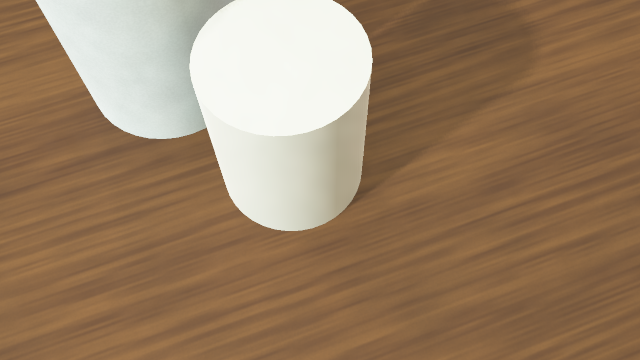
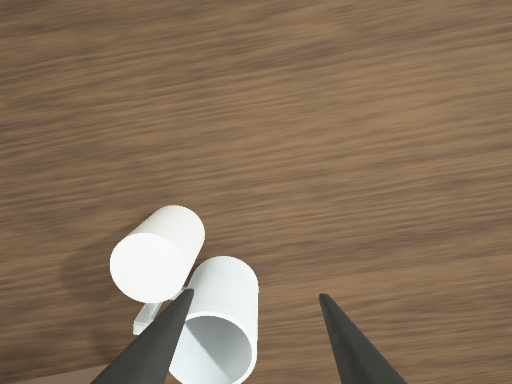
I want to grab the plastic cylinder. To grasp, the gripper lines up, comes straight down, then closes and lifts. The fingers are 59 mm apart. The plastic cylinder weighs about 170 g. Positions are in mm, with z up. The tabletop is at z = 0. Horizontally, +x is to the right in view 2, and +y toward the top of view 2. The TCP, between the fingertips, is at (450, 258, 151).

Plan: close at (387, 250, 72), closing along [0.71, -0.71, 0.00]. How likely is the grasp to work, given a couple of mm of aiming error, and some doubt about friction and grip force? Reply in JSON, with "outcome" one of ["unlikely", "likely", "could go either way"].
{"outcome": "unlikely"}
